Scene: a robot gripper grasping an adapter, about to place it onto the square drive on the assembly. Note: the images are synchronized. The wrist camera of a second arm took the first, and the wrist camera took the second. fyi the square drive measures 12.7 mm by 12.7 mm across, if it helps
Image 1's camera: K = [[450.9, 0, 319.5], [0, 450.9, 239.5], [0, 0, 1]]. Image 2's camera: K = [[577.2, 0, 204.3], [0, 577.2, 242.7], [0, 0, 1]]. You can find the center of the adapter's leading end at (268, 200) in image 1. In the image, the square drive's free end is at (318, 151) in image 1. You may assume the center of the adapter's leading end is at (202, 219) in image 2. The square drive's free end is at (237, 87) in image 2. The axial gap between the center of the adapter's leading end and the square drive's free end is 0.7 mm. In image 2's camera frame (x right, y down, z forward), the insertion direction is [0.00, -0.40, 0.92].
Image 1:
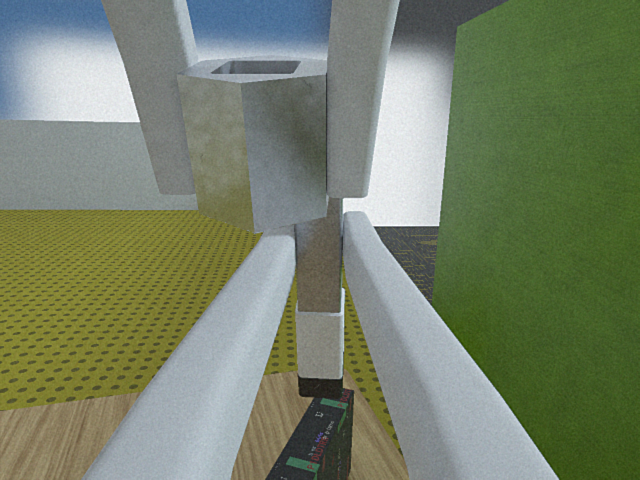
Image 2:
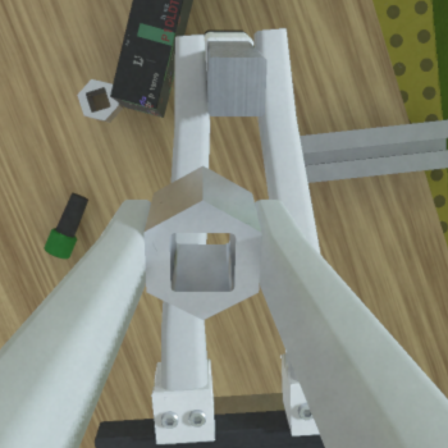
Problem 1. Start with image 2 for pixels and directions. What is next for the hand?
Shift the adapter 0.0076 m right and 0.0307 m up in the image. Then slide it straight on.
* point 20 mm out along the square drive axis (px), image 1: (317, 67)
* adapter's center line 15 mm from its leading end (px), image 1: (262, 123)
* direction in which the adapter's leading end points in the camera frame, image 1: [0.01, 0.86, 0.50]
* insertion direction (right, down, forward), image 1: [0.01, 0.87, 0.50]
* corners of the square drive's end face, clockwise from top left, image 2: (208, 57), (267, 57), (264, 116), (208, 116)
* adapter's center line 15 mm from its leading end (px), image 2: (202, 244)
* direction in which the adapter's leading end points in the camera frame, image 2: [0.00, -0.40, 0.92]
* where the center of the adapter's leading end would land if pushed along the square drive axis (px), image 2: (202, 218)
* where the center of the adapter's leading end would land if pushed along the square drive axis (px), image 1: (268, 203)
